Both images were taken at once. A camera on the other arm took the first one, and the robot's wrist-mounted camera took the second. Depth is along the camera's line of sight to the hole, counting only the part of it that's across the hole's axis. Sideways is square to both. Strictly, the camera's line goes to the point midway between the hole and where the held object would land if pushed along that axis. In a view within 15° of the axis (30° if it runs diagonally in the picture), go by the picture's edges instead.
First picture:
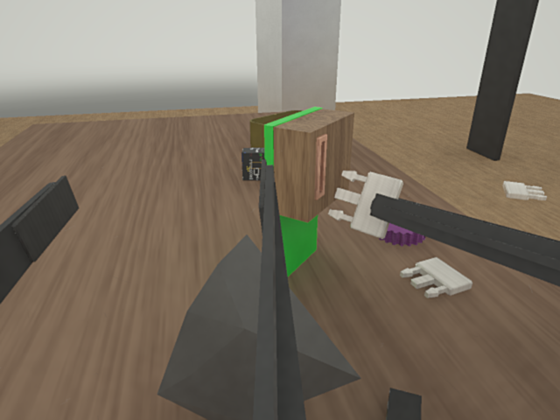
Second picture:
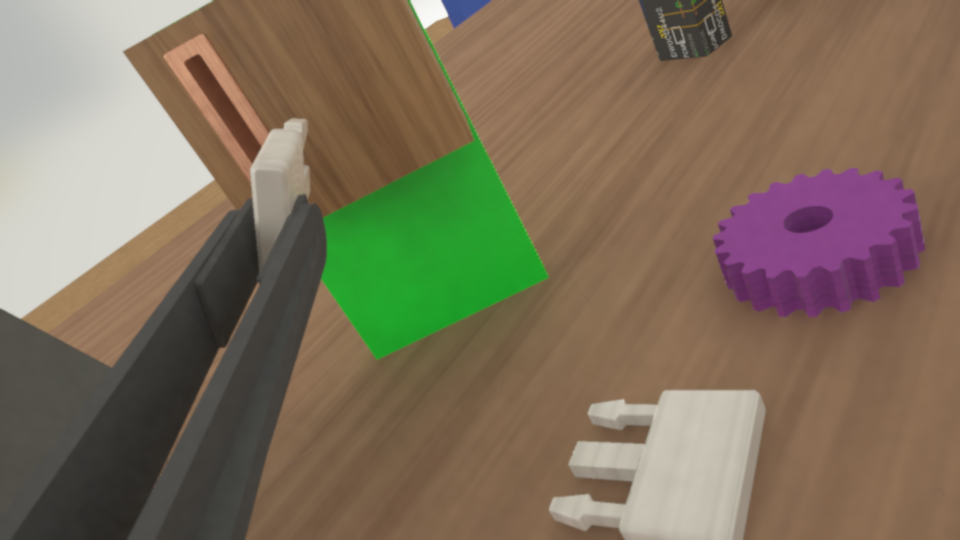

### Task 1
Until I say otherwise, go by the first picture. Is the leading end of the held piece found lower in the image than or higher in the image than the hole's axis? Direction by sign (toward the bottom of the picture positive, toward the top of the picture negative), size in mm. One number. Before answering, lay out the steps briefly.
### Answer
Leading end at (336, 193), hole at (322, 167)
Gap along the axis ≈ 7.6 mm
Pushed straight in, it lands at (326, 190)
Its miss has a component of 21.3 px toward the bottom of the picture
Scale that way ≈ 1.49 px/mm
Offset = 21.3 / 1.49 = 14.3 mm
Final answer: 14.3
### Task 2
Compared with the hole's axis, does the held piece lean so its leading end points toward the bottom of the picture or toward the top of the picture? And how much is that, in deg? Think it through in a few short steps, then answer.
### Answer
Leading end at (336, 193)
20 mm back along its center line: (363, 201)
If it were straight, that would be at (364, 199)
The difference has a component of 2.0 px toward the bottom of the picture
At about 1.51 px/mm, that's 2.0 / 1.51 = 1.3 mm
Its tail end leans asin(1.3 / 20) = 4° that way, so its leading end points toward the top of the picture
Final answer: 4° up
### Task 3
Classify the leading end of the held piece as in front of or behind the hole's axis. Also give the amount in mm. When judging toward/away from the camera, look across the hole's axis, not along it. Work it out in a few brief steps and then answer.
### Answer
The first picture: leading end at (336, 193), hole at (322, 167)
The second picture: leading end at (301, 177), hole at (233, 120)
Let g be the gap along the axis, d the offset away from the first picture's camera, and s the offset downward in the first picture
s ≈ 14.4 mm
In the first picture it looks 13.4 mm out along the axis: 0.91 g + 0.41 d - 0.01 s = 13.4
In the second picture it looks 0.7 mm out along the axis: 0.33 g - 0.69 d + 0.65 s = 0.7
Solving: g = 7.6 mm, d = 16.2 mm
Final answer: 16.2 mm behind
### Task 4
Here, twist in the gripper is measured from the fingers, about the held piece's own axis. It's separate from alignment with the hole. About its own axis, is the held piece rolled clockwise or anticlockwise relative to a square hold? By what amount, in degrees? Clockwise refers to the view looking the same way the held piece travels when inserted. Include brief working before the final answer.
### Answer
Across its leading end, its midline runs from (329, 214) to (344, 171)
Square in the fingers, that would run from (330, 214) to (342, 170)
So it's rolled about 9° clockwise
Final answer: 9° clockwise
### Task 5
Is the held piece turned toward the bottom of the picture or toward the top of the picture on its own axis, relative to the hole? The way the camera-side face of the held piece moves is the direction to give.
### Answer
Up
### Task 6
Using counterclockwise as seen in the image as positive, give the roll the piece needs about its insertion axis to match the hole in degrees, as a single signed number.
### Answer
30
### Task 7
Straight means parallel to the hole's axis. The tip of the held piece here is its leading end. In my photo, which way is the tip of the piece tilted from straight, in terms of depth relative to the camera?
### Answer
Away from the camera
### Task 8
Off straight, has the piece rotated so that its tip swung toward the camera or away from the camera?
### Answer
Away from the camera
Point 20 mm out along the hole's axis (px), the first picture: (350, 173)
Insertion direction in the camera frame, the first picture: [-0.85, -0.23, 0.48]
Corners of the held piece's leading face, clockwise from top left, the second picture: (289, 118), (307, 119), (312, 231), (296, 230)
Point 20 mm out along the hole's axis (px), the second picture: (215, 142)
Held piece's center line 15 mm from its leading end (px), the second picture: (292, 201)
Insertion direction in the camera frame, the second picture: [-0.11, -0.45, 0.89]
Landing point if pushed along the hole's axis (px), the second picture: (304, 168)
